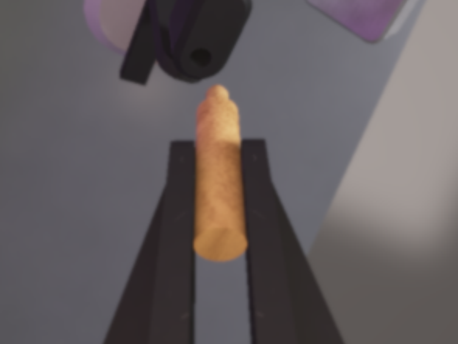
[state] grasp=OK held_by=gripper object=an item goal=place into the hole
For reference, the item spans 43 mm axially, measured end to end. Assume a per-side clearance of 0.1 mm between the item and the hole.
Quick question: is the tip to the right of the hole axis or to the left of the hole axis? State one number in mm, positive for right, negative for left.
2.1

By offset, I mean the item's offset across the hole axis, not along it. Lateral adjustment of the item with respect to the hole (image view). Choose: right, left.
Left

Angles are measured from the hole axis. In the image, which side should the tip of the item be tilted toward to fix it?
Left

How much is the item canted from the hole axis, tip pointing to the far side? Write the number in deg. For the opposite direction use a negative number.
1

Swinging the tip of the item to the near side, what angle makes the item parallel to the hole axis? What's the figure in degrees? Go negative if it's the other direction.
1

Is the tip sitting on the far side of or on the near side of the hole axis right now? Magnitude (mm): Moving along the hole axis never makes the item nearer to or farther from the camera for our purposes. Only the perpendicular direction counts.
Far side, 2.1 mm

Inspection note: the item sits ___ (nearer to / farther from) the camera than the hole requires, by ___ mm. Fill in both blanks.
Farther from, 2.1 mm
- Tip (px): x=216, y=90
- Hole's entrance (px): x=200, y=58
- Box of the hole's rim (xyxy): [189, 48, 211, 67]
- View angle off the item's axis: 35 deg
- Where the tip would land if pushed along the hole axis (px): x=211, y=63
